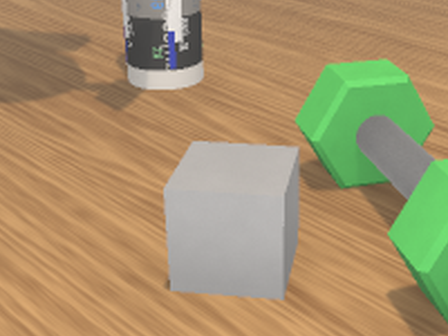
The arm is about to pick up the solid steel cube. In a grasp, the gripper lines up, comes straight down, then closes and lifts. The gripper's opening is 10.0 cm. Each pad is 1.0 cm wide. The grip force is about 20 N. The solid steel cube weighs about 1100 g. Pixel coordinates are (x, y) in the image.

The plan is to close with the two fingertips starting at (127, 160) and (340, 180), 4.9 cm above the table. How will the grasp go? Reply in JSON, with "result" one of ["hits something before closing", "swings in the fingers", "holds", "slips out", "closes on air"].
{"result": "holds"}
